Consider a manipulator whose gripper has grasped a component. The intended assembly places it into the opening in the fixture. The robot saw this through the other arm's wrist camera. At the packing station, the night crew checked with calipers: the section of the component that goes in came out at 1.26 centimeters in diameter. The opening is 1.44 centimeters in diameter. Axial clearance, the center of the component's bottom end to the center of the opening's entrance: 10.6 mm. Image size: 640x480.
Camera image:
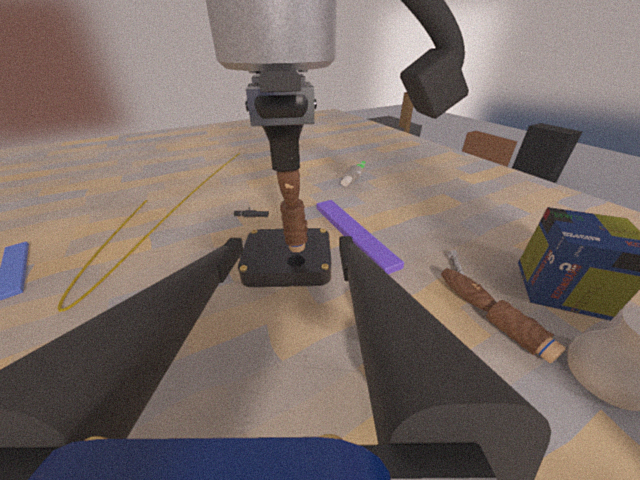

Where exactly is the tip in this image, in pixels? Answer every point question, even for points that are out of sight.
[297, 247]
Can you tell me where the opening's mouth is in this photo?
[295, 260]
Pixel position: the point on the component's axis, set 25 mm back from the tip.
[293, 220]
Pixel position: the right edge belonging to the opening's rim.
[304, 259]
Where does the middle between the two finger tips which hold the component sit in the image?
[285, 164]
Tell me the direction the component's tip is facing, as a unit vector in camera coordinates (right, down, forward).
[0.05, 0.80, 0.60]
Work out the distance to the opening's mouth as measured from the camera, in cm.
22.7 cm
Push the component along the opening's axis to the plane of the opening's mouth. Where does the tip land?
[297, 257]
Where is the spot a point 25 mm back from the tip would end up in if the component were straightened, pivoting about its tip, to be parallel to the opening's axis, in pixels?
[295, 220]
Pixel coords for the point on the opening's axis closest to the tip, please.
[295, 249]
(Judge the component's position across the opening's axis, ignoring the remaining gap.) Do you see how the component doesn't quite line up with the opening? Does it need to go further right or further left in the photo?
It needs to go further left.
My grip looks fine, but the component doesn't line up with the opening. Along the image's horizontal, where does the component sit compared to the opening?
To the right of it.
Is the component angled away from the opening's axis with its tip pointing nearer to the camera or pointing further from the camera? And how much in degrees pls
1° further
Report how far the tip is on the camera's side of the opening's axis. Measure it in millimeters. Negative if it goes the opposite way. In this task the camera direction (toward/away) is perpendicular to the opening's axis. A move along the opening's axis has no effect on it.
-2.9
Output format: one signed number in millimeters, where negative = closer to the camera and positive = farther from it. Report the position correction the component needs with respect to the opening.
-2.9
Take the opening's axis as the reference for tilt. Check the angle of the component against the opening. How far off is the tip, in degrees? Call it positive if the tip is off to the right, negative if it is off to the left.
+2°
